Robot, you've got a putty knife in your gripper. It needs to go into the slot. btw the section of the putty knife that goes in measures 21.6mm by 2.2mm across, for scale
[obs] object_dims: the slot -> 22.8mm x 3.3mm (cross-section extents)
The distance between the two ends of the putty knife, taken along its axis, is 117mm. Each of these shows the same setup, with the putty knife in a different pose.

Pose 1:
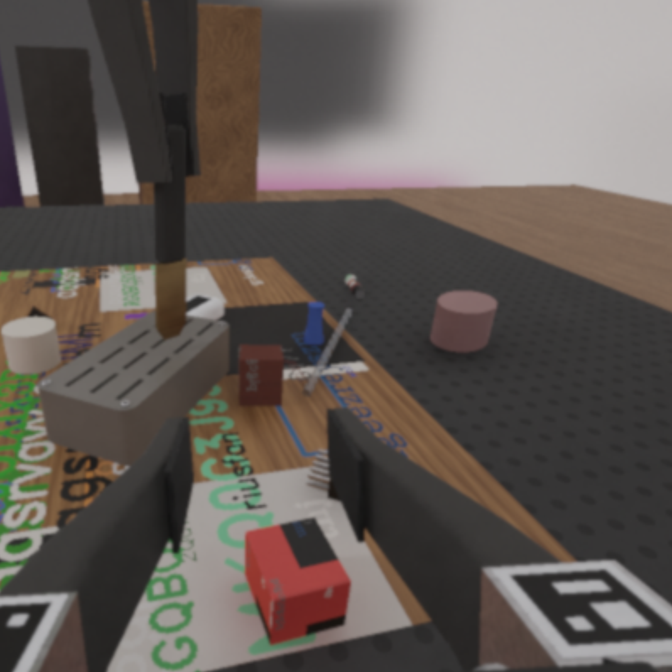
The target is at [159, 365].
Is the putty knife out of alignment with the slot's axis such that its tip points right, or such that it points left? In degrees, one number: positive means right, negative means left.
-2
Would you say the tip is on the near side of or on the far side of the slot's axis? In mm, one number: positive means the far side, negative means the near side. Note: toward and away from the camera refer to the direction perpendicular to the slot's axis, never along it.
21.2
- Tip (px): [171, 337]

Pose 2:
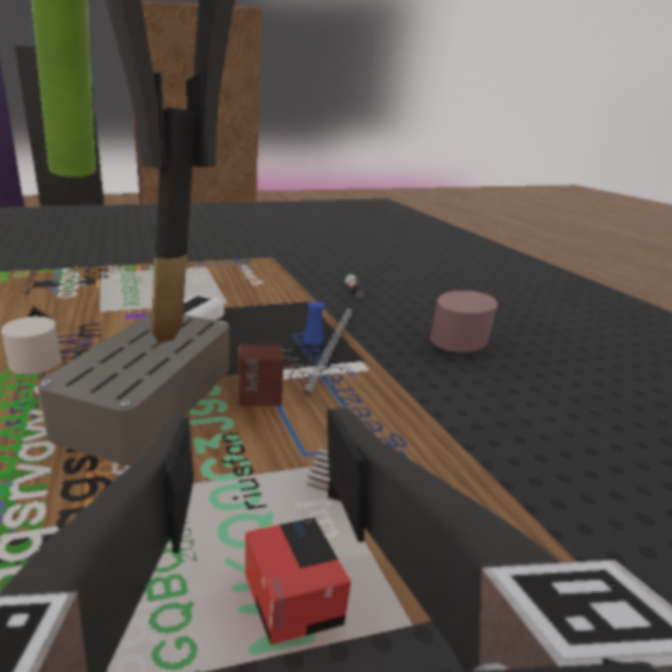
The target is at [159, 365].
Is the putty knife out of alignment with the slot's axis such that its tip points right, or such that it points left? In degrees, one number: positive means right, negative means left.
-6
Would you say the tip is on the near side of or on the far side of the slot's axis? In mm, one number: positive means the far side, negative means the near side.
-2.9
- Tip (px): [166, 341]

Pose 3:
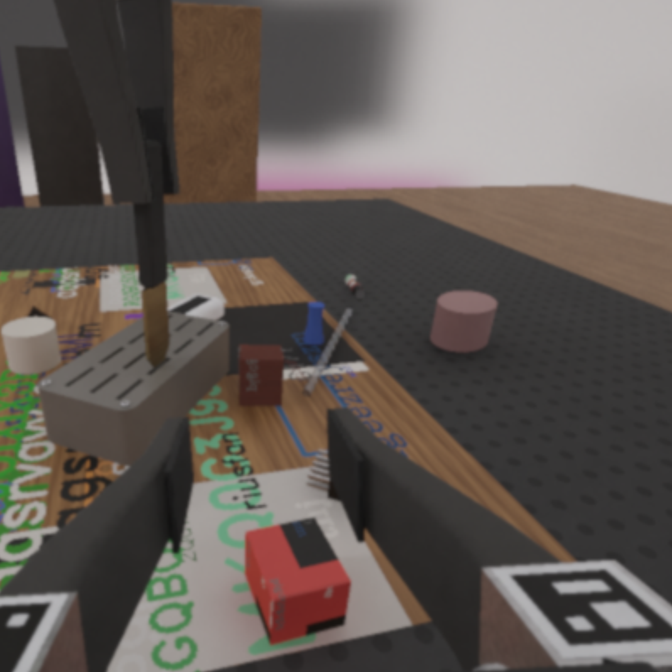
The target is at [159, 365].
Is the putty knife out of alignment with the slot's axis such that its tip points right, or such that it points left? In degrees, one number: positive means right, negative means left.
0
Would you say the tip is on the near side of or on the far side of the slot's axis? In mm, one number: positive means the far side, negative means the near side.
0.0
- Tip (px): [159, 363]

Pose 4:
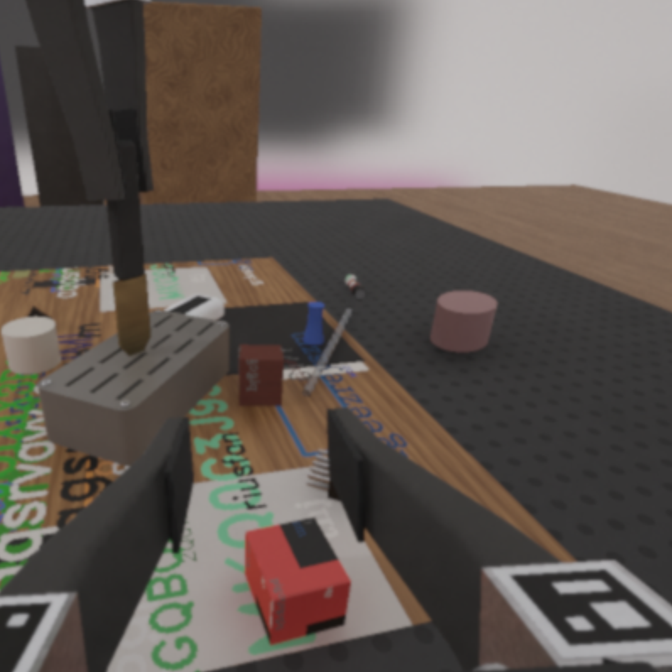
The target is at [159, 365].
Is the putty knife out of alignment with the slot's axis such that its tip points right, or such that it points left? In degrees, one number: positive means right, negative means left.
0
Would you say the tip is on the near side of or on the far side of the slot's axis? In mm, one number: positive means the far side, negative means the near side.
18.0
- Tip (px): [136, 353]

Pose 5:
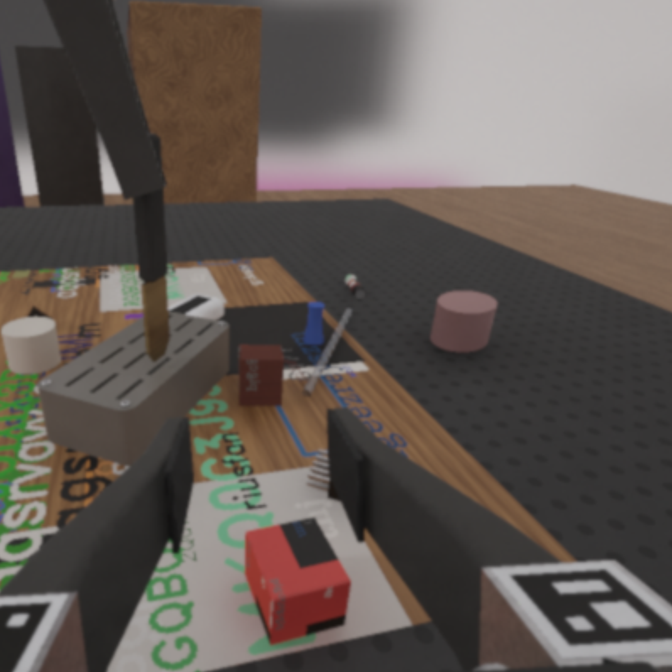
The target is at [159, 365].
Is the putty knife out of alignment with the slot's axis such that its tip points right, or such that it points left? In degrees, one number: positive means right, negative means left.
0
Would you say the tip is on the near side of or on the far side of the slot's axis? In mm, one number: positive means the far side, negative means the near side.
0.4
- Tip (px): [159, 358]

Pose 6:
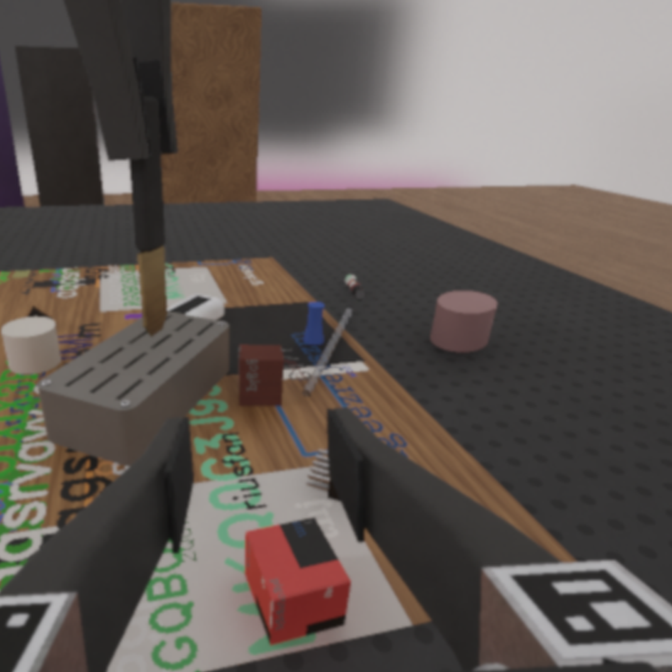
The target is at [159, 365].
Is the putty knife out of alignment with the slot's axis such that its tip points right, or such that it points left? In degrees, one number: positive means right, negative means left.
0
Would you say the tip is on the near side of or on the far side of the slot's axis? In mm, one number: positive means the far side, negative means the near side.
0.1
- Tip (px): [156, 332]

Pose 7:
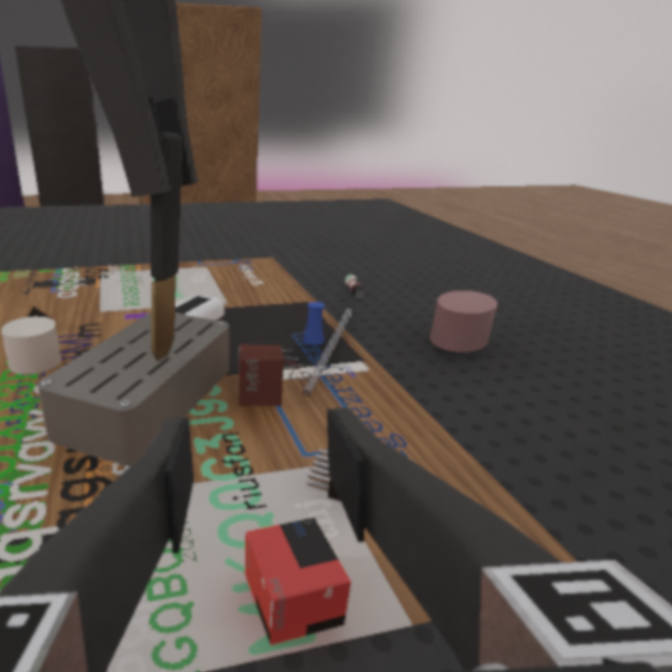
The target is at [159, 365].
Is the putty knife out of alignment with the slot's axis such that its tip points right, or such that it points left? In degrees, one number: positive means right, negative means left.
-4
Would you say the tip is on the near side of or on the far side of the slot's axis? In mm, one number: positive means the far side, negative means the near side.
-1.2
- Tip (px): [162, 358]

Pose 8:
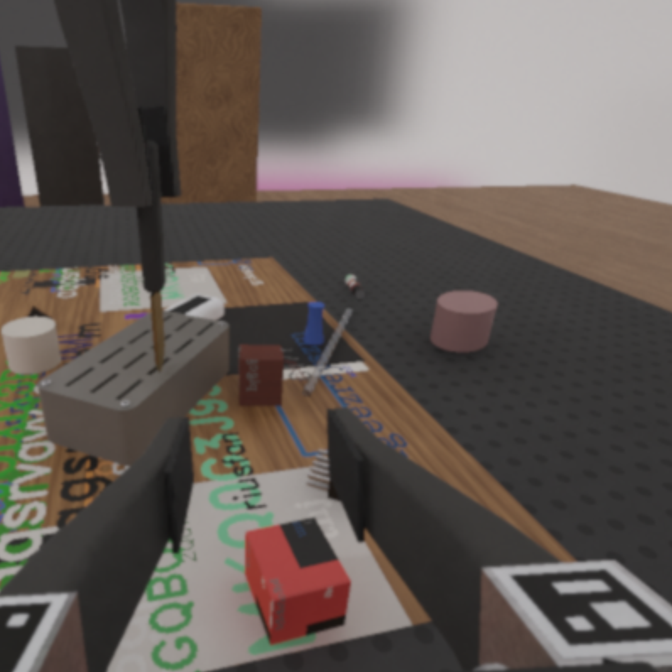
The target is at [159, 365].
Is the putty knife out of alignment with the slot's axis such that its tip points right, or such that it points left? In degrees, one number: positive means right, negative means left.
1
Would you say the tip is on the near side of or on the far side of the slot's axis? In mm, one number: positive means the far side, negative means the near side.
-5.9
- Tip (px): [161, 367]
